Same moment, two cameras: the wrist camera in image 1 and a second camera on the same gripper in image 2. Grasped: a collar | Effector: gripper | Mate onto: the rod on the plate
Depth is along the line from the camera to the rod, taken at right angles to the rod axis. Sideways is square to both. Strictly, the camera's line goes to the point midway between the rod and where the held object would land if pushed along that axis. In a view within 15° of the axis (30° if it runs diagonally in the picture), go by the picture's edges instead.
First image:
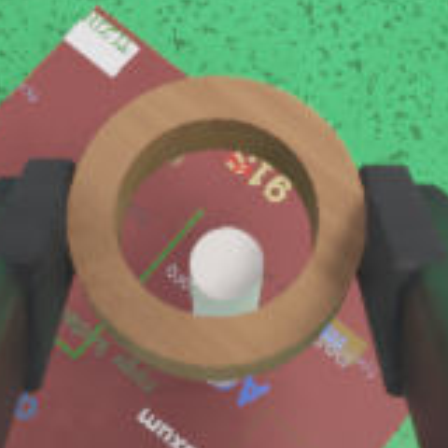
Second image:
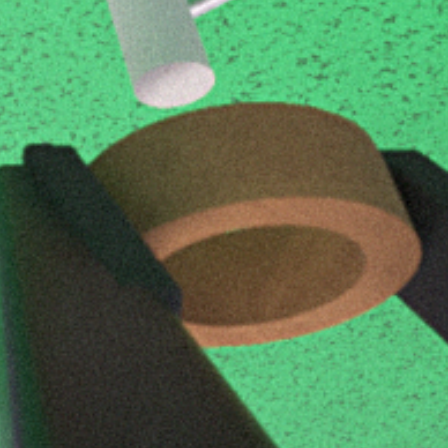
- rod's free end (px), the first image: (227,263)
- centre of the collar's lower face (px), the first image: (216,240)
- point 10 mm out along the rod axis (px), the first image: (228,240)
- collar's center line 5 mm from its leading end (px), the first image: (216,227)
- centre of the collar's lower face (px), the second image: (220,183)
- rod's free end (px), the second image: (174,84)
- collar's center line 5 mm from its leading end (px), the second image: (236,231)
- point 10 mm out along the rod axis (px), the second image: (202,170)
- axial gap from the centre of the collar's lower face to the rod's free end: 12 mm
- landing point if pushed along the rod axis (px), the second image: (186,82)
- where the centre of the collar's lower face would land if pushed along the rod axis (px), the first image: (216,267)

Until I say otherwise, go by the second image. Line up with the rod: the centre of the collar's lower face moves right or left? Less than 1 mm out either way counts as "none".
left

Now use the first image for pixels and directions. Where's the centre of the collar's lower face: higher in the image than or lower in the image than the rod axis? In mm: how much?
0 mm
